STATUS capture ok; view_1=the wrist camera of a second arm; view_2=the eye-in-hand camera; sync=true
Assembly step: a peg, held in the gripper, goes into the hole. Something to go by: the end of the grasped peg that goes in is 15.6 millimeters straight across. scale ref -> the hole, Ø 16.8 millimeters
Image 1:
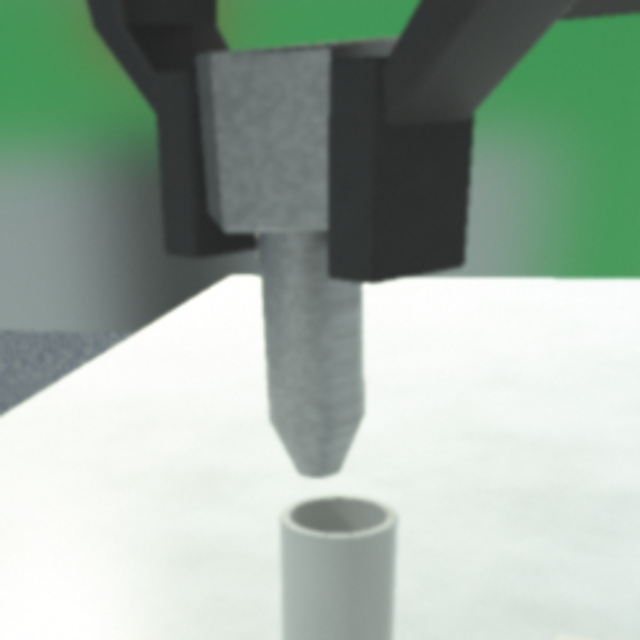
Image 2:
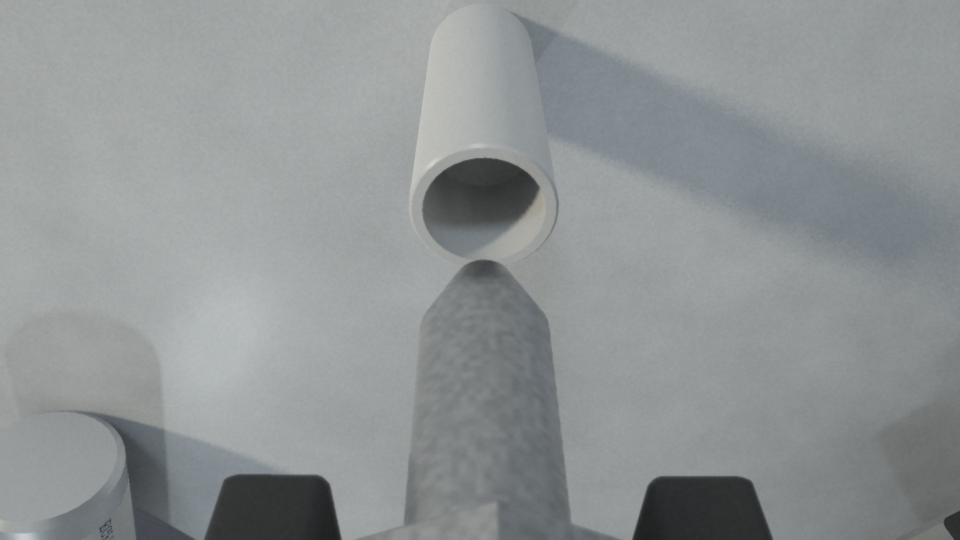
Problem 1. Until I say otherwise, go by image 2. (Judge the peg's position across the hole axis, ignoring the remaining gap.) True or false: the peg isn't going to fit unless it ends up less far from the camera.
True
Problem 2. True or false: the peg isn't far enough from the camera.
False
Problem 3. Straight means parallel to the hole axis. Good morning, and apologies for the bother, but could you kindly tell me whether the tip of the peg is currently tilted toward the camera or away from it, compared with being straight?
Toward
